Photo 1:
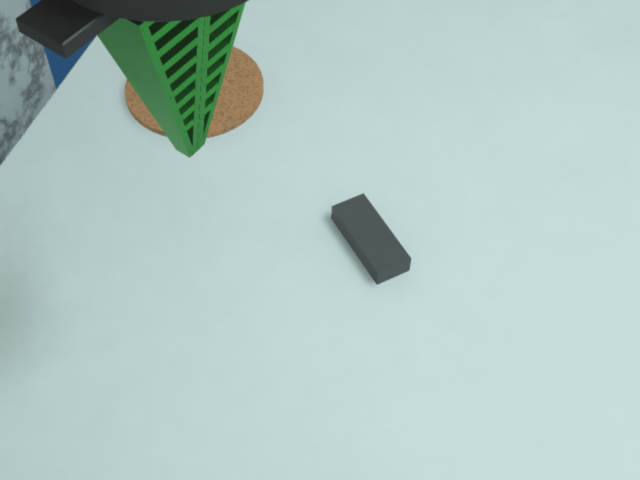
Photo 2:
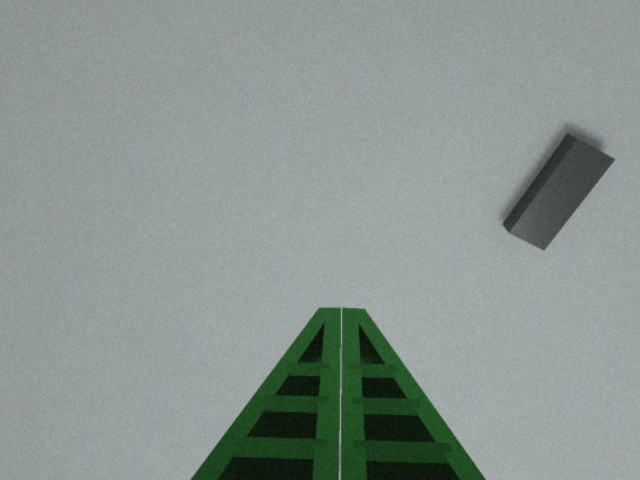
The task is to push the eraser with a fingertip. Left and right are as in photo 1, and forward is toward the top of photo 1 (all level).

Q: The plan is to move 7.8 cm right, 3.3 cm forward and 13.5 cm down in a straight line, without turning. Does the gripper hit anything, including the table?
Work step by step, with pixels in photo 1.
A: Path of the gripper's tip: [190, 147] to [362, 272]
Height above the table: 16.5 cm to 2.9 cm
Nothing is in the way.
Answer: No.
